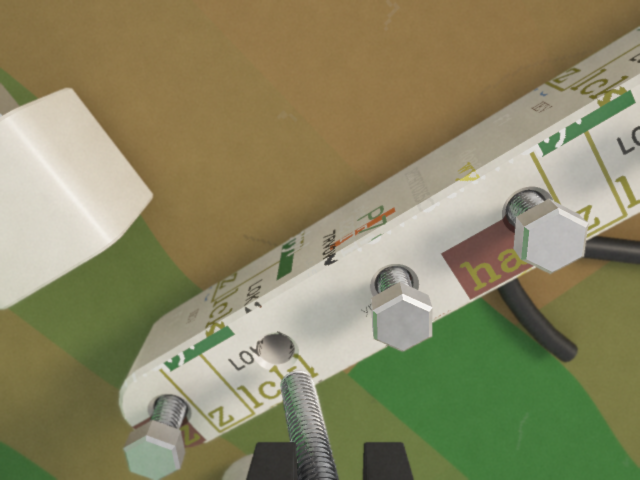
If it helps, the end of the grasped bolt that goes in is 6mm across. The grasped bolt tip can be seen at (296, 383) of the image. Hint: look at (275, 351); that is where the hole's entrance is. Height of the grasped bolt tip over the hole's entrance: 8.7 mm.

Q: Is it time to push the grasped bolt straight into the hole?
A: No. Tilt the grasped bolt's tail end 10.8° left, pivoting on its tip. Move the grasped bolt 4.4 mm left. Then guide it straight in.
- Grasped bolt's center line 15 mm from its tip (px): (310, 445)
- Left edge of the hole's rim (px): (257, 350)
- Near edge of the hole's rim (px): (277, 336)
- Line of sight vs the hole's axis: 35.8°
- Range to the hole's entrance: 11.0 cm
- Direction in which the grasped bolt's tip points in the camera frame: [-0.19, -0.41, 0.89]
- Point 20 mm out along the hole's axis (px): (265, 427)
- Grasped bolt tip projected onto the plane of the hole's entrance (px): (299, 353)
